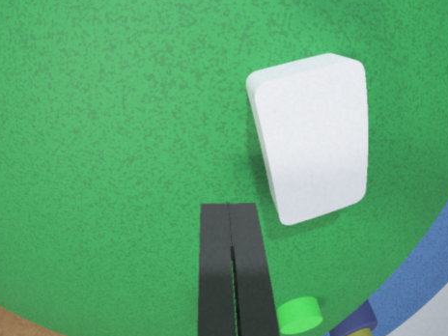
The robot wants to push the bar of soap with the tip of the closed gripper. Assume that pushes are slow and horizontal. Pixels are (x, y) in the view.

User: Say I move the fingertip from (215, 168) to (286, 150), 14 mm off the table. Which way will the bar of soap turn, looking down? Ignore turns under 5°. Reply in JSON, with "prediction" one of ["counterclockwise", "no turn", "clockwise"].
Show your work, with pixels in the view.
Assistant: In the view, it goes mostly right.
The center of mass is at (313, 142).
The push's line passes through the center of mass.
Pushing right, through the center of mass, slides it with almost no turn.
Answer: {"prediction": "no turn"}
